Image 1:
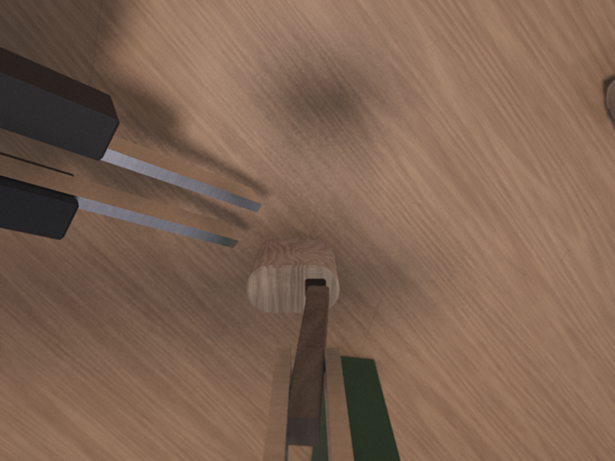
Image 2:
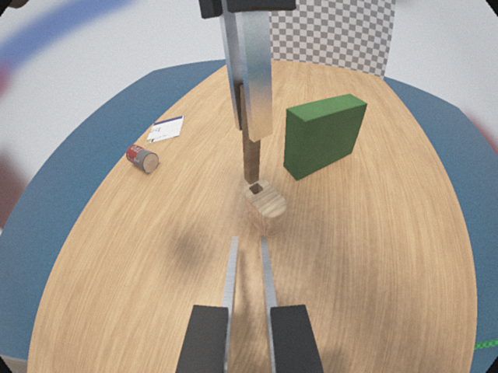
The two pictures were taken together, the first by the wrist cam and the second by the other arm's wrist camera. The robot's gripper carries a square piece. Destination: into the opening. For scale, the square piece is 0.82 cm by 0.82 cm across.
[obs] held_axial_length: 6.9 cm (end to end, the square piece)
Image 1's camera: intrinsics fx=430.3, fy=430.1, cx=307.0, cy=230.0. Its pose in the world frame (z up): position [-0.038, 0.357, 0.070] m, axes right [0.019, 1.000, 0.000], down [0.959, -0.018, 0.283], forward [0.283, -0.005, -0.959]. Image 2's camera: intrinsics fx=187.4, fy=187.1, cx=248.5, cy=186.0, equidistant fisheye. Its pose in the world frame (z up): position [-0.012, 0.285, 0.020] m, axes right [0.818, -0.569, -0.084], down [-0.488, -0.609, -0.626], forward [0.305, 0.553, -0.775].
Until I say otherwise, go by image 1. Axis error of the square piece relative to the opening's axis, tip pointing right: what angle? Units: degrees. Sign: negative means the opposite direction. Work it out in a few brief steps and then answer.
Tip at (318, 295)
50 mm back along its center line: (307, 380)
If it were straight, that would be at (323, 375)
The difference has a component of 15.7 px left
At about 3.7 px/mm, that's 15.7 / 3.7 = 4.2 mm
Its back end leans asin(4.2 / 50) = 5° that way, so its tip points right
Answer: 5

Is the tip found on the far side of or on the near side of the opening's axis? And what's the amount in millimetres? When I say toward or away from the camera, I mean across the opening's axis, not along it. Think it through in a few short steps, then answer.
Image 1: tip at (318, 295), opening at (315, 288)
Image 2: tip at (251, 178), opening at (256, 188)
Let g be the gap along the axis, d the offset away from image 1's camera, and s the offset to the right in image 1
s ≈ 1.2 mm
In image 1 it looks 2.7 mm out along the axis: 0.41 g + 0.91 d - 0.01 s = 2.7
In image 2 it looks 7.1 mm out along the axis: 0.62 g + 0.44 d + 0.65 s = 7.1
Solving: g = 11.9 mm, d = -2.4 mm
Answer: near side, 2.4 mm

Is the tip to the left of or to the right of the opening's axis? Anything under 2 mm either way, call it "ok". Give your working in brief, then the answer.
Tip at (318, 295), opening at (315, 288)
Gap along the axis ≈ 11.9 mm
Pushed straight in, it lands at (317, 283)
Its miss has a component of 2.9 px right
Scale that way ≈ 2.45 px/mm
Offset = 2.9 / 2.45 = 1.2 mm
Answer: ok

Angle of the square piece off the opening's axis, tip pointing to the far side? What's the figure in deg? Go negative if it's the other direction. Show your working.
Tip at (318, 295)
50 mm back along its center line: (307, 380)
If it were straight, that would be at (323, 375)
The difference has a component of 4.8 px to the far side
At about 3.19 px/mm, that's 4.8 / 3.19 = 1.5 mm
Its back end leans asin(1.5 / 50) = 2° that way, so its tip points to the near side
Answer: -2
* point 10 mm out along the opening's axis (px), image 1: (315, 299)
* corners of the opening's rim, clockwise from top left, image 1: (304, 278), (326, 278), (325, 298), (304, 298)
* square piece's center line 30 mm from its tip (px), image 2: (251, 147)
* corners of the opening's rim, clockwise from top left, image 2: (248, 187), (257, 182), (264, 189), (254, 195)
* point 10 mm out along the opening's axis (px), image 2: (255, 179)
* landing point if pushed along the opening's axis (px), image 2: (252, 189)
